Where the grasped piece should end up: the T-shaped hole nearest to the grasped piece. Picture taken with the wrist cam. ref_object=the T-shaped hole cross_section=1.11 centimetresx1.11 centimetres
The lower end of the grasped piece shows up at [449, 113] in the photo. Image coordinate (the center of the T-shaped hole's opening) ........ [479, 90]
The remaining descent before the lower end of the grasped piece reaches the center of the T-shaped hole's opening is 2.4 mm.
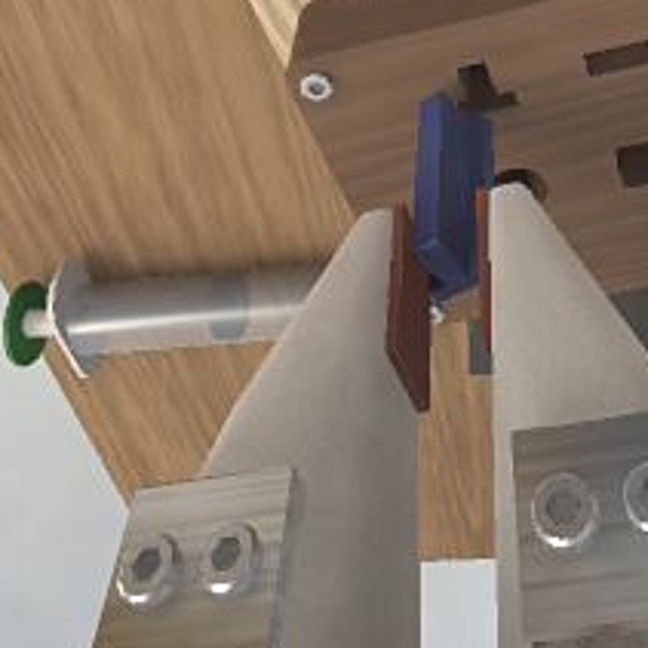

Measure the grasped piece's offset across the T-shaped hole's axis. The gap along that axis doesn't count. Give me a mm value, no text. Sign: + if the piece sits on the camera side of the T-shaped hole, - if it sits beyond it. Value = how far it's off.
-3.2
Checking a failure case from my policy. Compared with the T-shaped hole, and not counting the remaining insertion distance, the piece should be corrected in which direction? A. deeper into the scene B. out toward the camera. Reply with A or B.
B
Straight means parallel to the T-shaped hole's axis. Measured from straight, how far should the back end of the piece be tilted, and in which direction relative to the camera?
4°, away from the camera
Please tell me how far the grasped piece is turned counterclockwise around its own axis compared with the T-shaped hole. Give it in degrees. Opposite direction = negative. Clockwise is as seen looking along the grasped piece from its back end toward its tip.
+19
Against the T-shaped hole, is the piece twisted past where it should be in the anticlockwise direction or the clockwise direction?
anticlockwise
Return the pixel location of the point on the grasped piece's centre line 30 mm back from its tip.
[446, 247]
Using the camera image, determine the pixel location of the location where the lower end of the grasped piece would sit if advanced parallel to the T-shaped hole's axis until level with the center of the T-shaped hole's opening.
[449, 104]
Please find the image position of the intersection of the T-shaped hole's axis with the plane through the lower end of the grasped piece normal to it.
[479, 99]
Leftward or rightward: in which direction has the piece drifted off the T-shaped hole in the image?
Leftward
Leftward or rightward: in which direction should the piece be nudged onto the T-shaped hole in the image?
Rightward
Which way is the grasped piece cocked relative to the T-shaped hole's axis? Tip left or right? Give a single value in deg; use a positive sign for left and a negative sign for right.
-1
